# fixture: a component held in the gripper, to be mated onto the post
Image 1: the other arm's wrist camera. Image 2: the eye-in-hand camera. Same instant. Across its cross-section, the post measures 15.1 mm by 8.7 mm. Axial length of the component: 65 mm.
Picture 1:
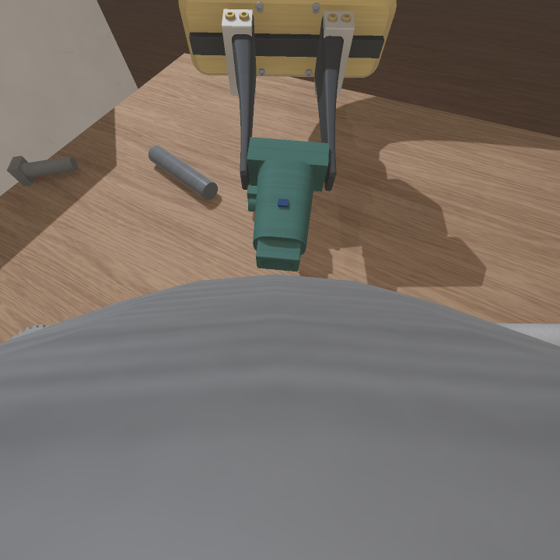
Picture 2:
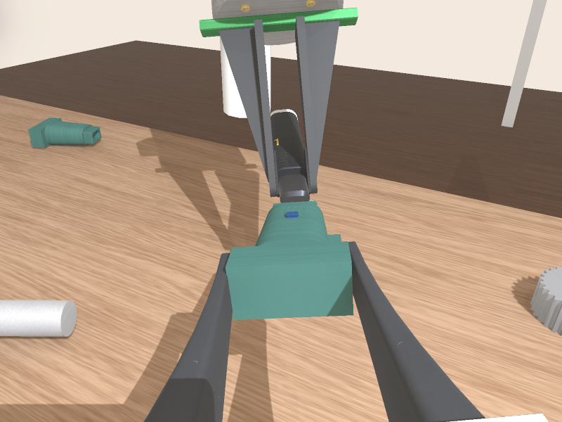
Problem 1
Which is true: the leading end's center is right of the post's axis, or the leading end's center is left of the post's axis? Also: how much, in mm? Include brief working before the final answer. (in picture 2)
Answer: Leading end at (296, 215), post at (295, 200)
Gap along the axis ≈ 18.7 mm
Pushed straight on, it lands at (293, 197)
Its miss has a component of 1.4 px left
Scale that way ≈ 2.01 px/mm
Offset = 1.4 / 2.01 = 0.7 mm
Answer: Left, 0.7 mm
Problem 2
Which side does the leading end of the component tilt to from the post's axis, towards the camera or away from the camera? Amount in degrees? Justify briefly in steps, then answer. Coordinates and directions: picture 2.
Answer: If it were straight, the component would be seen about 30° from end-on
It's seen about 22° from end-on
Its rear end leans 30 - 22 = 8° towards the camera, so its leading end points away from the camera
Answer: Away, 8°
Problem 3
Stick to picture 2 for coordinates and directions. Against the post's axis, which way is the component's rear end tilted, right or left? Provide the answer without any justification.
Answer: Left
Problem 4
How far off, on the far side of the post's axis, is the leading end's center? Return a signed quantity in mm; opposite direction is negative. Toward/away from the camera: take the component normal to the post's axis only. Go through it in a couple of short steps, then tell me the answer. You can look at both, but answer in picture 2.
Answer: Picture 2: leading end at (296, 215), post at (295, 200)
Picture 1: leading end at (277, 264), post at (275, 303)
Let g be the gap along the axis, d the offset away from picture 2's camera, and s the offset to the right in picture 2
s ≈ -0.7 mm
In picture 2 it looks 7.0 mm out along the axis: 0.47 g + 0.88 d = 7.0
In picture 1 it looks 18.0 mm out along the axis: 0.92 g - 0.39 d + 0.03 s = 18.0
Solving: g = 18.7 mm, d = -2.0 mm
Answer: -2.0
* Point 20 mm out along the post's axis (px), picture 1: (275, 264)
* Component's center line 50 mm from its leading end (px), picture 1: (286, 177)
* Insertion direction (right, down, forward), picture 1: [0.00, 0.89, -0.46]
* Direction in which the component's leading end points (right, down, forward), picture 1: [-0.09, 0.93, -0.34]
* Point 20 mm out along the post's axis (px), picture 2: (298, 220)
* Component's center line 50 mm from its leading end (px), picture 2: (291, 268)
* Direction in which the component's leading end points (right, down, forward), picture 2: [0.06, -0.36, 0.93]
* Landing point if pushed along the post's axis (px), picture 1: (277, 301)
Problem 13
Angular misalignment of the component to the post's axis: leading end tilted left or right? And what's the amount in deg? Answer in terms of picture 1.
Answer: Left, 5°
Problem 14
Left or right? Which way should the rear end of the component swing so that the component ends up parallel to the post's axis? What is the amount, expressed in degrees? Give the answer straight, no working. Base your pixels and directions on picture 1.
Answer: Left, 5°
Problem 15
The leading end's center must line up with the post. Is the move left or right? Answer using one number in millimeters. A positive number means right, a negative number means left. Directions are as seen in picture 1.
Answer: -0.8
